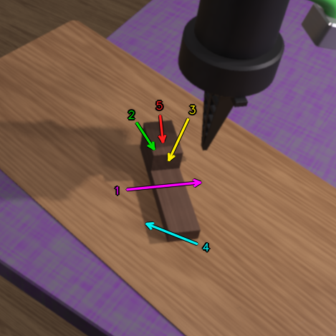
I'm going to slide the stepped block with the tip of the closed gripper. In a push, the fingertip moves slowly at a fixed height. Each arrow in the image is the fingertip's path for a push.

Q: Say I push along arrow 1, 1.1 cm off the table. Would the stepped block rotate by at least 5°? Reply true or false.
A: true
